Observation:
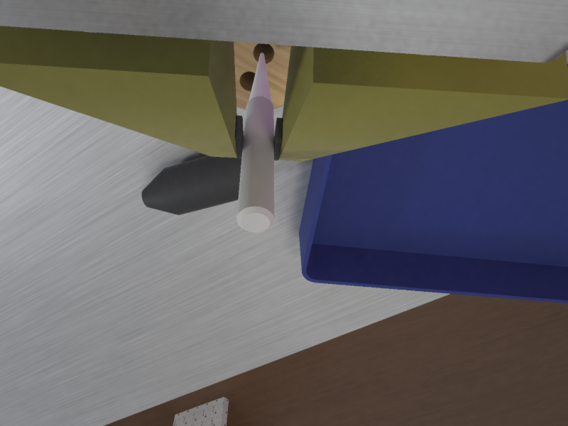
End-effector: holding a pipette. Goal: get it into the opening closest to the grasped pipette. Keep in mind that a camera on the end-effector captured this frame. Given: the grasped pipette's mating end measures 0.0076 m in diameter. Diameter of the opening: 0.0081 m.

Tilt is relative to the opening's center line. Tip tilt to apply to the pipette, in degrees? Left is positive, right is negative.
-3°

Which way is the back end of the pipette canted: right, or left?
It's canted right.

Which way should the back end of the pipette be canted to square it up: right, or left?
It should be canted left.

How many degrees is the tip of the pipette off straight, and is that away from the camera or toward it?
4°, toward the camera
